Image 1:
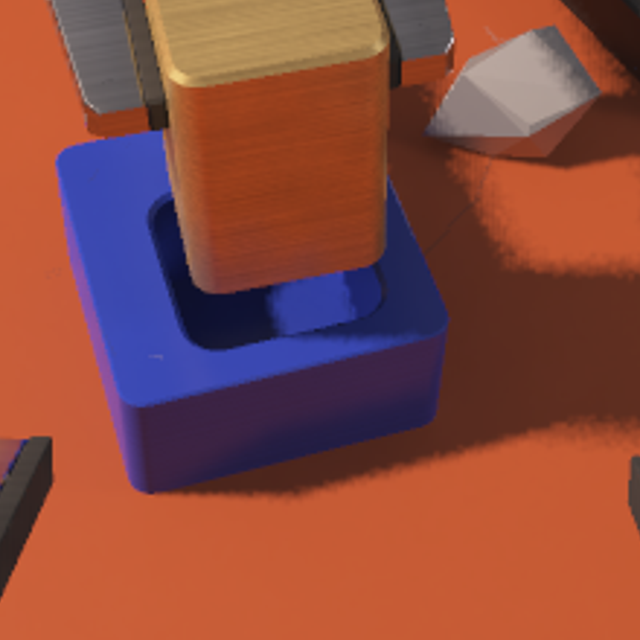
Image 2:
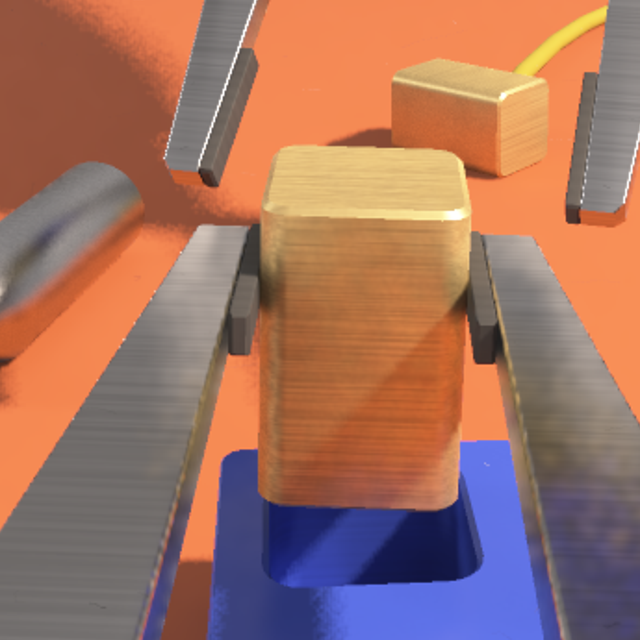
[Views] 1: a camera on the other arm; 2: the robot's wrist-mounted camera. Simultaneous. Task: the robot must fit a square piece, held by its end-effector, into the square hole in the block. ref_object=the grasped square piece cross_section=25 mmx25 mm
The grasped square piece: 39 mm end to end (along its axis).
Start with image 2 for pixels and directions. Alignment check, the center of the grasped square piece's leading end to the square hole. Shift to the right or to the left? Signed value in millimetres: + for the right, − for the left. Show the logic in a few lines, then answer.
Tip at [358, 458], square hole at [368, 518]
Gap along the axis ≈ 8.8 mm
Pushed straight in, it lands at [359, 518]
Its miss has a component of 9.3 px to the left
Scale that way ≈ 7.54 px/mm
Offset = 9.3 / 7.54 = 1.2 mm
Answer: 1.2
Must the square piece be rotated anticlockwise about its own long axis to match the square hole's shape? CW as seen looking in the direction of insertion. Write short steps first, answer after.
Across its tip, its midline runs from [269, 455] to [447, 461]
Matched to the square hole, that would run from [269, 458] to [446, 458]
So it's rolled about 4° clockwise
Answer: Yes
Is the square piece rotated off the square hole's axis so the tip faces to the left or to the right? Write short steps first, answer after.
Tip at [358, 458]
30 mm back along its center line: [365, 244]
If it were straight, that would be at [356, 244]
The difference has a component of 9.0 px to the right
At about 7.92 px/mm, that's 9.0 / 7.92 = 1.1 mm
Its back end leans asin(1.1 / 30) = 2° that way, so its tip points to the left
Answer: Left
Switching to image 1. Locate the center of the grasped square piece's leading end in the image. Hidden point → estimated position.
[274, 209]
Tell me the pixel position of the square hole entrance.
[265, 252]
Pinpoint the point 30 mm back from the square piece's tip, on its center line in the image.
[264, 46]
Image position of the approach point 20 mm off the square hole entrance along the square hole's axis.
[264, 153]
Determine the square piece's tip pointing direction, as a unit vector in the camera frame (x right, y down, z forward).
[0.02, 0.64, 0.77]
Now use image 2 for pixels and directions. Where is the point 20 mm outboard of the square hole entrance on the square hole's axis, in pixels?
[367, 380]
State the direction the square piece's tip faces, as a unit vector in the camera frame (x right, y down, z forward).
[-0.03, 0.97, 0.22]
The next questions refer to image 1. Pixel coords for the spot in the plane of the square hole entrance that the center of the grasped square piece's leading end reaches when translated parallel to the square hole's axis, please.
[274, 251]
